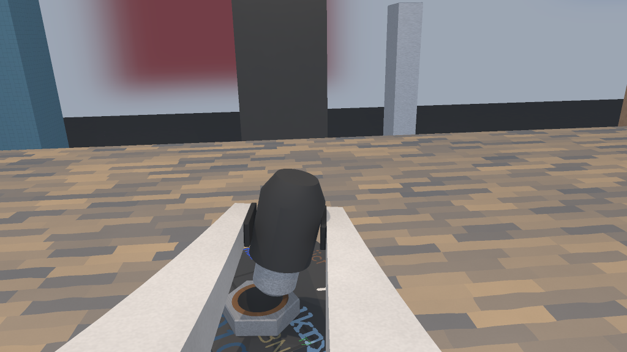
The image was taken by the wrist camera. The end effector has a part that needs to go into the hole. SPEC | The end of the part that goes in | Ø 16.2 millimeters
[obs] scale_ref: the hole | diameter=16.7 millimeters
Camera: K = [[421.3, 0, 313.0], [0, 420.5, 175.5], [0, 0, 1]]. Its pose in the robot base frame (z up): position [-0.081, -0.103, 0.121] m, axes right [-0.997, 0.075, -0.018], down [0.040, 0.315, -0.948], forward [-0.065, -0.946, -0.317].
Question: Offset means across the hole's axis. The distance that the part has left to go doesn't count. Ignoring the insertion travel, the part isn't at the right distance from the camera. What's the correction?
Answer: Bring it closer to the camera.

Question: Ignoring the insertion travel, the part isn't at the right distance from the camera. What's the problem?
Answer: It's too far from the camera.

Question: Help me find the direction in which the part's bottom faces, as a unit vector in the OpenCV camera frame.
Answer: [-0.21, 0.92, 0.34]

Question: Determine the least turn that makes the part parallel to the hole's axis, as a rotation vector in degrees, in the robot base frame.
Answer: [3, 13, 0]

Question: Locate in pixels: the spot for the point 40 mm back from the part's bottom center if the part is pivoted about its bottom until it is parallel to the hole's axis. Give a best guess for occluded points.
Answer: [267, 186]

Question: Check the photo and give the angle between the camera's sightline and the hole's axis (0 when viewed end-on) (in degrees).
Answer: 56 deg

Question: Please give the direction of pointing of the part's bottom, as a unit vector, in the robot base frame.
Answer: [0.23, -0.04, -0.97]

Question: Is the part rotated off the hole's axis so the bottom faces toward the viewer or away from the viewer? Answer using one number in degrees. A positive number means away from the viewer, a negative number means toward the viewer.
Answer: 3

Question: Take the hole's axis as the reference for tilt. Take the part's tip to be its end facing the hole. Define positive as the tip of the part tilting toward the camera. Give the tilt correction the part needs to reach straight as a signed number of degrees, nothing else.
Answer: 3

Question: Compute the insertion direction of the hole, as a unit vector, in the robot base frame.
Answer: [0.00, 0.00, -1.00]

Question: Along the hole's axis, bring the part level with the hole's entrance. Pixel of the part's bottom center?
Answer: [273, 294]

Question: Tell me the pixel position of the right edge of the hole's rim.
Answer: [282, 296]

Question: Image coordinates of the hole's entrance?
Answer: [260, 298]

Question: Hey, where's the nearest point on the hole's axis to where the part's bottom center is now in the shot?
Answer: [259, 290]

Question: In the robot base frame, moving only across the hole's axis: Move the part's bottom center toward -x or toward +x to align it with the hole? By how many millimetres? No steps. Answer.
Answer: +x, 4.9 mm

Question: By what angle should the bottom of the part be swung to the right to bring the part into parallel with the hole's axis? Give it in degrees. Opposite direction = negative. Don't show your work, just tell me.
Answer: 13

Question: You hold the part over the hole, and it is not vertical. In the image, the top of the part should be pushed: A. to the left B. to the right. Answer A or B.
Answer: A

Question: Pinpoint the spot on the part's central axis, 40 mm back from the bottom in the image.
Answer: [294, 189]

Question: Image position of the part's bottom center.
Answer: [273, 286]

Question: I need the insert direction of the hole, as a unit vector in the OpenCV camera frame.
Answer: [0.02, 0.95, 0.32]
